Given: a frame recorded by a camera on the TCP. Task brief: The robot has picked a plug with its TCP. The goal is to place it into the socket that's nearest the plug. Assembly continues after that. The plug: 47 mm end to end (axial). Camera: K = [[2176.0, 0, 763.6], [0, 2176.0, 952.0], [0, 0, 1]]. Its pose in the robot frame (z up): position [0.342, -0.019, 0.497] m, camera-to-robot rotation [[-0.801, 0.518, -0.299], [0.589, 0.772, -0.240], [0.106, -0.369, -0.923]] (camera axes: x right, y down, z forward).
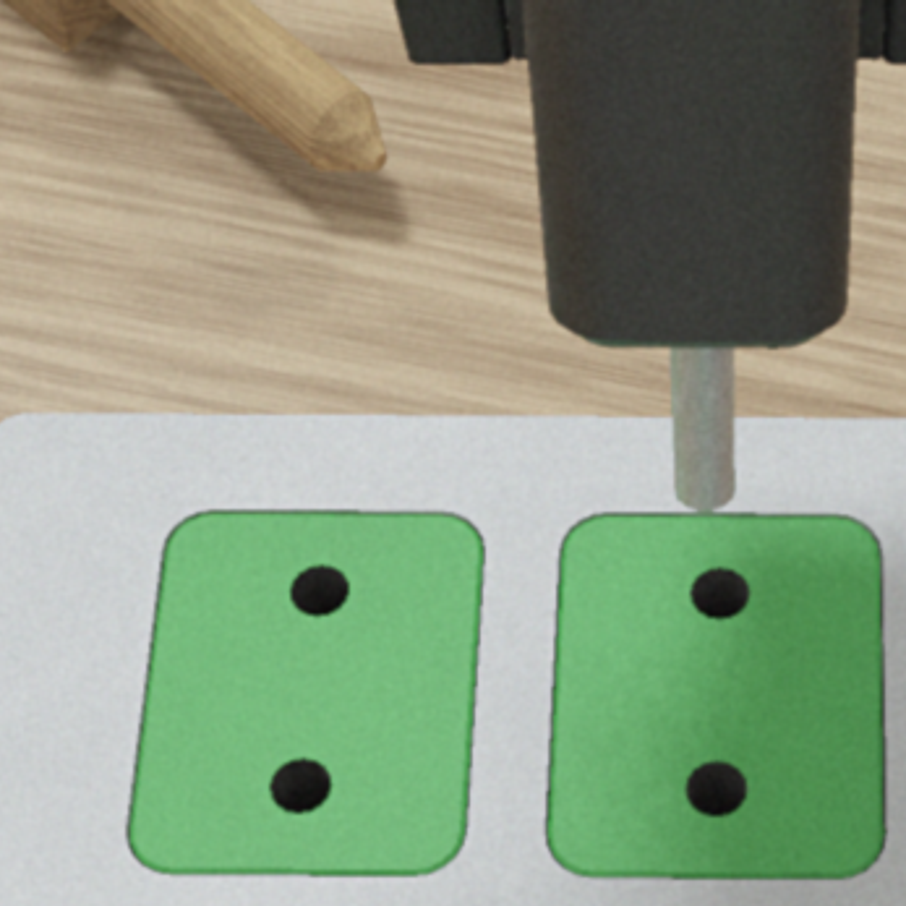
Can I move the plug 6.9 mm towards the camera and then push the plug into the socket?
Not yet. Tilt the plug's rear end 18.5 deg towards the camera, pivoting on its tip. Then make that move, and guide it straight in.

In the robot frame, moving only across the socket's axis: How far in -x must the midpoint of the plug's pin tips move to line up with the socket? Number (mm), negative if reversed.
-3.9

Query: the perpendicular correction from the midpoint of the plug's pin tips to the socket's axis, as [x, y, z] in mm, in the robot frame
[3.9, 5.8, 0.0]

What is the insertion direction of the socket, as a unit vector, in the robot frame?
[-0.09, 0.06, -0.99]

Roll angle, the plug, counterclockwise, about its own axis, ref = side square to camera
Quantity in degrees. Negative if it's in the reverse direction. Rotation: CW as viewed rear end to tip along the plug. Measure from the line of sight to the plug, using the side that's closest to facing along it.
-1.6
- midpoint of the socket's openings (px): [718, 689]
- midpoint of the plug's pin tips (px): [707, 417]
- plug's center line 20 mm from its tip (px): [702, 170]
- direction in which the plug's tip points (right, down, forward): [0.00, 0.65, 0.76]
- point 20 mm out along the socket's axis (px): [713, 564]
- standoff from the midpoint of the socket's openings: 29.3 mm
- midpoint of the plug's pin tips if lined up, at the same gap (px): [710, 496]
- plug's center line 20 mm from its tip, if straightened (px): [699, 235]
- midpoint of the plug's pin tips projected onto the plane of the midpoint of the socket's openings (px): [715, 618]
